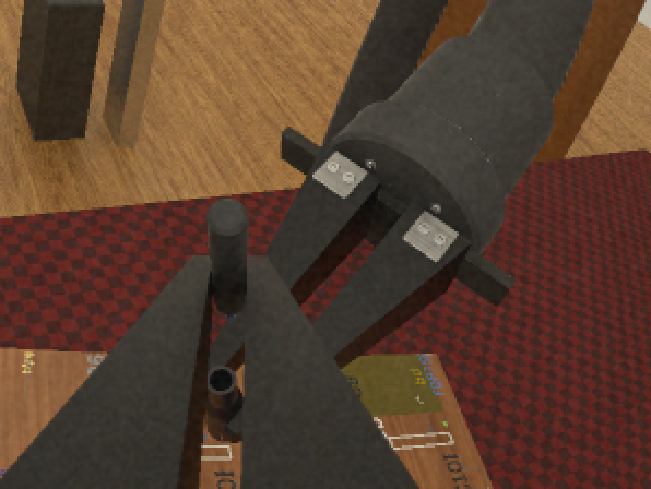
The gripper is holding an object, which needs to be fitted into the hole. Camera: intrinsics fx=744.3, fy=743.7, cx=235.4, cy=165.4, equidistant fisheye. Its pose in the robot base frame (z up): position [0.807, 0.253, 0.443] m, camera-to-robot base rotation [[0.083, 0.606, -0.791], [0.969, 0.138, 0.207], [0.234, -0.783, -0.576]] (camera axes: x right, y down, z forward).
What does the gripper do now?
Swing the object's rear end 4° away from the camera, pivoting on its tip. Move the object 4.3 mm left and 1.6 mm towards the camera. Then slide it straight in.
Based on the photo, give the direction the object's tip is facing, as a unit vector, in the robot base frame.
[-0.36, 0.25, -0.90]
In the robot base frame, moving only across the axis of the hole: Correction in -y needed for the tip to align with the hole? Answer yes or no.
Yes
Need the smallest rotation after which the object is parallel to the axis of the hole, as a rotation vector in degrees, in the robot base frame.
[0, -4, -1]
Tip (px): (231, 321)
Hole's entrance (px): (221, 380)
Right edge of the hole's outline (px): (232, 379)
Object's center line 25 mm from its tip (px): (230, 289)
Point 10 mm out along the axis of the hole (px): (220, 370)
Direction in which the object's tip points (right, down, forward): [0.01, 0.52, 0.86]
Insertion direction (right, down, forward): [0.01, 0.58, 0.82]
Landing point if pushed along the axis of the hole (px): (233, 375)
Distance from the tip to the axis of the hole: 4.6 mm
